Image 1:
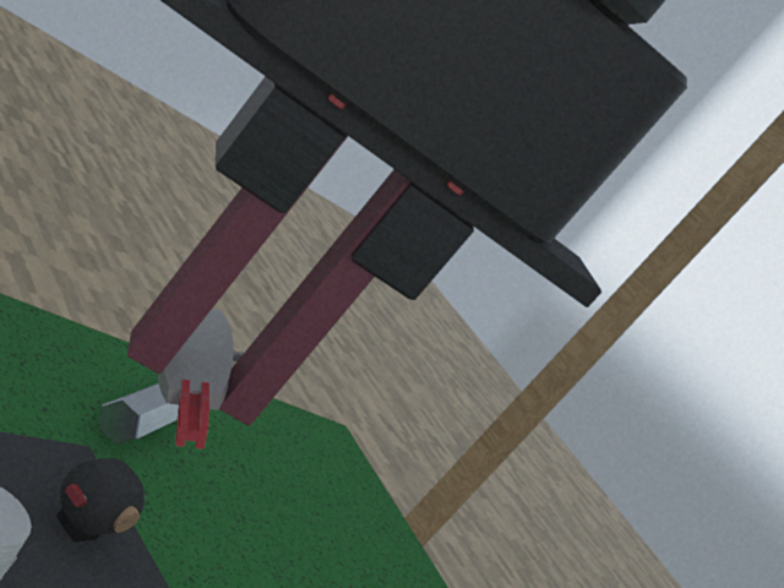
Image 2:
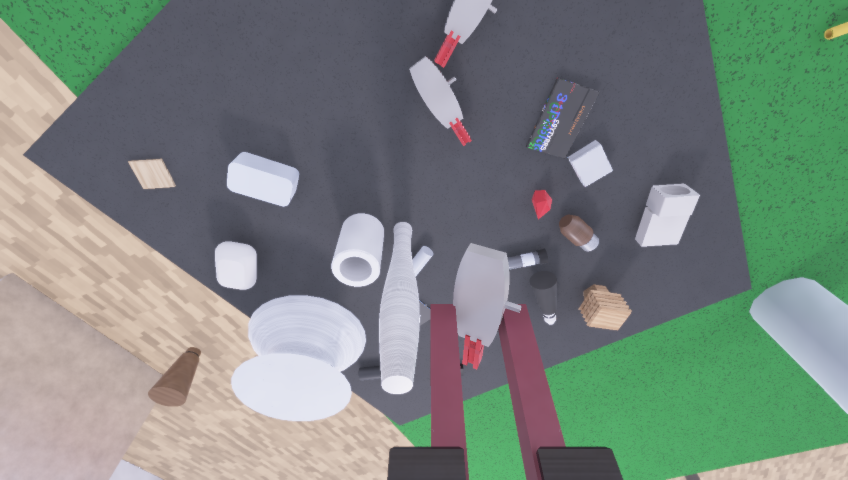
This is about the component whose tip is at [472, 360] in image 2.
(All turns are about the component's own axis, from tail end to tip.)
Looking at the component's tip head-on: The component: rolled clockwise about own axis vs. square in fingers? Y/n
no
